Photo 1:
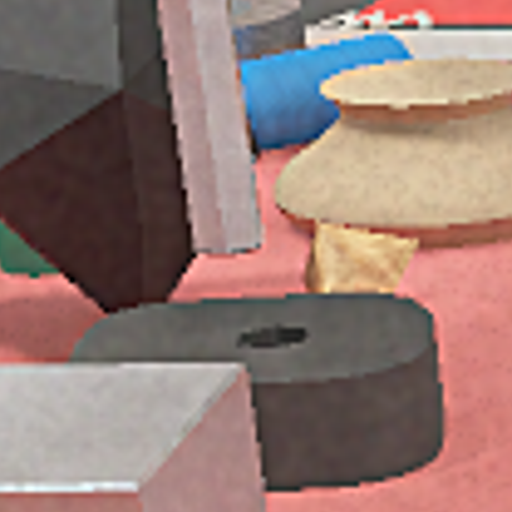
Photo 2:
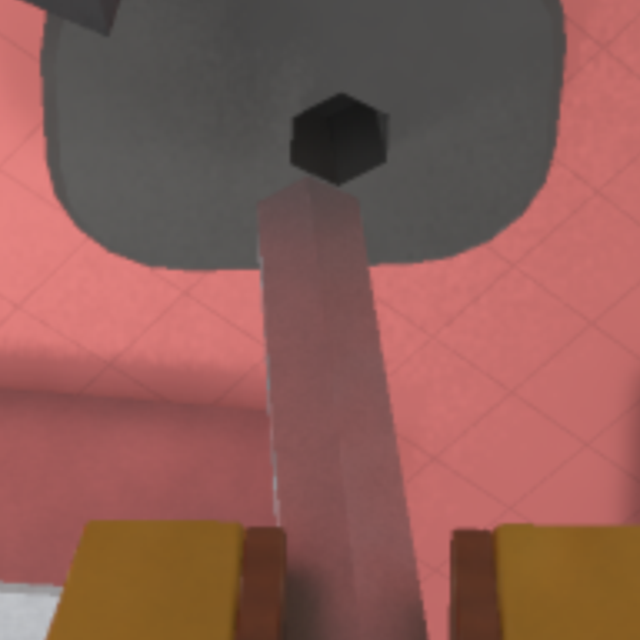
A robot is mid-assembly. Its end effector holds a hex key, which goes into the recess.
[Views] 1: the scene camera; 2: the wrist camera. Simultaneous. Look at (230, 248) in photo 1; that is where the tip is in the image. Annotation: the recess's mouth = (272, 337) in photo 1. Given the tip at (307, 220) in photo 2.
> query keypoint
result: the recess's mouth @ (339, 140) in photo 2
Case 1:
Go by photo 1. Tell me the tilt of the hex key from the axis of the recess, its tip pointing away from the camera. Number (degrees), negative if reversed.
-1

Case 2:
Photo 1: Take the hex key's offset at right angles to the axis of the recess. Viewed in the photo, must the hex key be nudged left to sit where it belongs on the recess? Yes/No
No

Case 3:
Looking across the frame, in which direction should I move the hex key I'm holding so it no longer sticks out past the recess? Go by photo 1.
To the right.
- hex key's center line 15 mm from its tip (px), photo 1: (212, 127)
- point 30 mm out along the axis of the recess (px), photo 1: (240, 99)
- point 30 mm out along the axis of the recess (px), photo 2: (378, 379)
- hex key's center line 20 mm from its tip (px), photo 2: (326, 392)
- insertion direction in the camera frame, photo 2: [-0.08, -0.44, 0.89]
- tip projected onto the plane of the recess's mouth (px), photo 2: (297, 138)
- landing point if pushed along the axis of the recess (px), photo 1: (243, 338)
